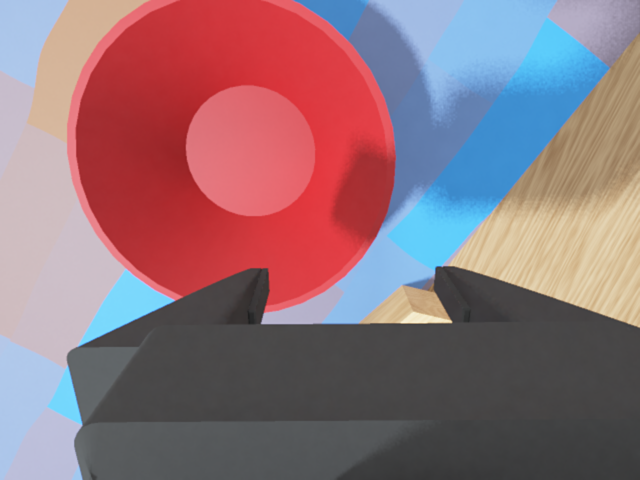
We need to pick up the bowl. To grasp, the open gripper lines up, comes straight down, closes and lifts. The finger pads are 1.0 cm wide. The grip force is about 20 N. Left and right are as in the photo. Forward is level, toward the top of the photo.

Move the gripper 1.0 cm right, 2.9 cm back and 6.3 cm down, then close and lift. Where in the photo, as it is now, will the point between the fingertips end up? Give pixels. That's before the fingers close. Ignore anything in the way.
(361, 280)

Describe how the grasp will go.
A finger hits the bowl on the way in.

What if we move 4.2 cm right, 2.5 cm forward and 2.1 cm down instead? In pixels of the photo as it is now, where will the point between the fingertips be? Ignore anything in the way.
(456, 197)

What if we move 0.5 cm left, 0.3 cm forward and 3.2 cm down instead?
(334, 242)
